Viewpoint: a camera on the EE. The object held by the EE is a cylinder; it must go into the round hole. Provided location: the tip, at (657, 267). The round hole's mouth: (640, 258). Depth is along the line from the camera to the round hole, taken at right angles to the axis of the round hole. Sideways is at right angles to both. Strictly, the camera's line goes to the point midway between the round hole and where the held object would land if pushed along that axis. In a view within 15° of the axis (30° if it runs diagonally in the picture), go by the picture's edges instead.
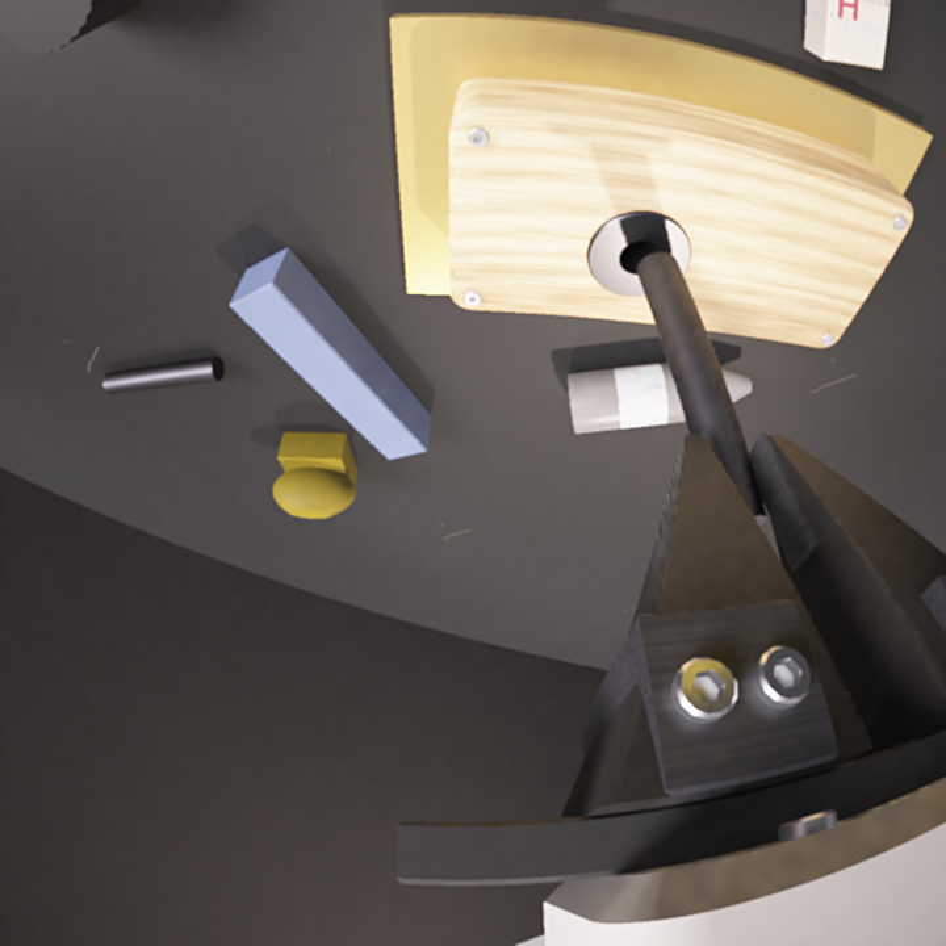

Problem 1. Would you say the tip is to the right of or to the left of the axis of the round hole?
Right
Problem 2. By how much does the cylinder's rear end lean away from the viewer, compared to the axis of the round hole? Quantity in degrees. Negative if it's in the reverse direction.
+9
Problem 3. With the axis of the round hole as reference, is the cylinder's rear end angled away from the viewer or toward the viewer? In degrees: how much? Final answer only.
Away, 9°
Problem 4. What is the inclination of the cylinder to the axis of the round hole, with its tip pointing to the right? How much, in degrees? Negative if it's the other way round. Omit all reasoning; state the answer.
-3
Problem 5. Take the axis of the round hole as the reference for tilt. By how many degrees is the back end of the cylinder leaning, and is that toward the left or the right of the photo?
3°, toward the right.
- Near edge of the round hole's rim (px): (634, 241)
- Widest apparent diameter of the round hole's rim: 43 px
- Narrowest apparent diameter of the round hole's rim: 34 px
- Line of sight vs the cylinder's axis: 49°
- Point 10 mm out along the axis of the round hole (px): (648, 286)
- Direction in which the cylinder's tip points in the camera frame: [-0.09, -0.91, 0.40]
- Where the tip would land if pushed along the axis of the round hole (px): (654, 259)
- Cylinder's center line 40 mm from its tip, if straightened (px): (700, 416)
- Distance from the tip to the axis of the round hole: 3.3 mm
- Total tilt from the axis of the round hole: 10°
